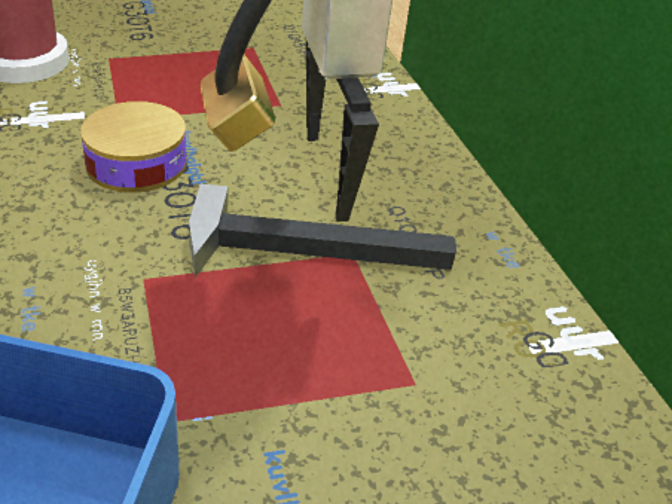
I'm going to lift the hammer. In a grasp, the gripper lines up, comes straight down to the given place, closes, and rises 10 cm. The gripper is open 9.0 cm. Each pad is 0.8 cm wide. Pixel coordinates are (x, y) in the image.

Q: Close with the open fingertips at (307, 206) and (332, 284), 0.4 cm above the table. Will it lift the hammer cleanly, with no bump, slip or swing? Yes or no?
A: No
